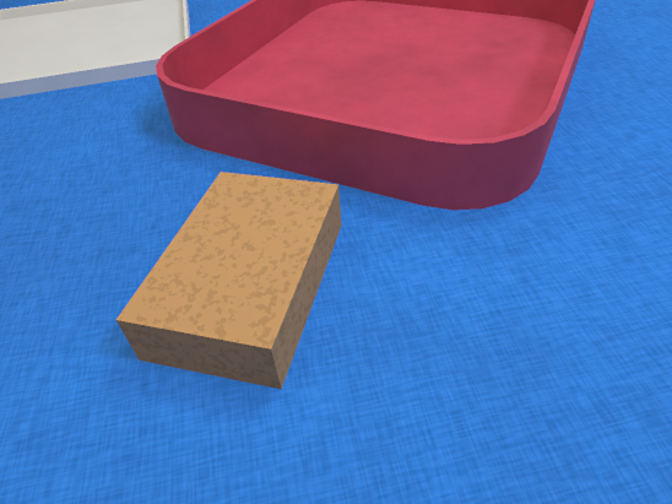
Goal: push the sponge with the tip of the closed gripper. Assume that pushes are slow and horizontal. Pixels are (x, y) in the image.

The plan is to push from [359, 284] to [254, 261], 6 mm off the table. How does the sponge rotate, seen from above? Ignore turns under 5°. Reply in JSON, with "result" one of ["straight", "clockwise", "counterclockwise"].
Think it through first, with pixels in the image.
In the image, it goes mostly left.
The center of mass is at [246, 265]. Projected to the push's height, it's at [249, 276].
The push's line passes above the center of mass.
Pushing left, above the center of mass, turns it counterclockwise.
Answer: {"result": "counterclockwise"}
